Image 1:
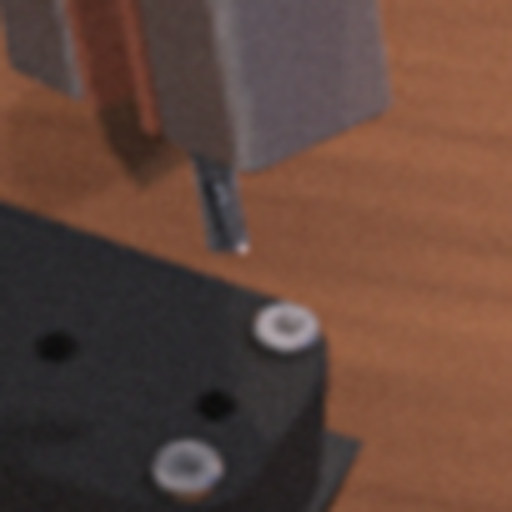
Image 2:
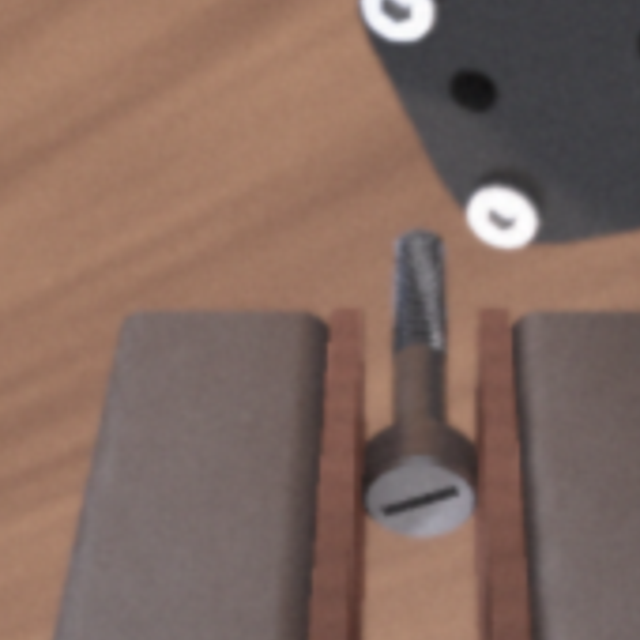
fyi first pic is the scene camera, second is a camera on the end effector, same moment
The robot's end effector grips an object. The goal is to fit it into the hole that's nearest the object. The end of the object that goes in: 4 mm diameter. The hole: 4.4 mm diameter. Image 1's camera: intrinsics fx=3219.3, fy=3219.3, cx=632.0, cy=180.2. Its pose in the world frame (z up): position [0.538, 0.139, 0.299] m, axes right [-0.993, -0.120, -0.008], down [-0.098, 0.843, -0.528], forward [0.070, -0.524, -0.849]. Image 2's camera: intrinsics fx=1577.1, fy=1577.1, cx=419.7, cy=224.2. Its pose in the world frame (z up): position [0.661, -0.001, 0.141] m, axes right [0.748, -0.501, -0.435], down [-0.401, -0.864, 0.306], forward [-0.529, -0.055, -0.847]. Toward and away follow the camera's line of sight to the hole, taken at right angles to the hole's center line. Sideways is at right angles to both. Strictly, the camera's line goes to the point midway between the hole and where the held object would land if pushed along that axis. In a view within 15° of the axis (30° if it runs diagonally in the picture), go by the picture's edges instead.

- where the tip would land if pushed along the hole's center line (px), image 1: (221, 388)
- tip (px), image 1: (228, 245)
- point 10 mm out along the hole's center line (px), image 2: (436, 158)
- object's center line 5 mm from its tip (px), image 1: (219, 198)
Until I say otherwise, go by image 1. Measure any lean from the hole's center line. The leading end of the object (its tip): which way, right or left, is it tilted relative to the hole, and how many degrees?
Right, 12°
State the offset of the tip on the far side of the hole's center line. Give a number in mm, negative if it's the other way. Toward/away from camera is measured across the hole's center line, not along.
2
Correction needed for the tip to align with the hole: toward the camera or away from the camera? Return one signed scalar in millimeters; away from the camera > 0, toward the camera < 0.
-2
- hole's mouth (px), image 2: (473, 91)
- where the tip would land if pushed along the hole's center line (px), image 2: (489, 112)
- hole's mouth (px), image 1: (215, 405)
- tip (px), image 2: (420, 247)
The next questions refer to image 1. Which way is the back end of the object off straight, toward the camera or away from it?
Away from the camera, by 14°.
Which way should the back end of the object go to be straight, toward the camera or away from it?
Toward the camera, by 14°.
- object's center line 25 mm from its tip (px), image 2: (420, 496)
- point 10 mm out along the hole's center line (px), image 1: (218, 330)
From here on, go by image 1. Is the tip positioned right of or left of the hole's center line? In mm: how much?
right, 1 mm
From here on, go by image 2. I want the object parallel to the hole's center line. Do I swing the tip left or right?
right
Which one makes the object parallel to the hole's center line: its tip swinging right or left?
right
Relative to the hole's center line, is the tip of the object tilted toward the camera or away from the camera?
away
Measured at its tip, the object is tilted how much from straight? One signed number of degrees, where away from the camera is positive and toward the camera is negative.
+7°
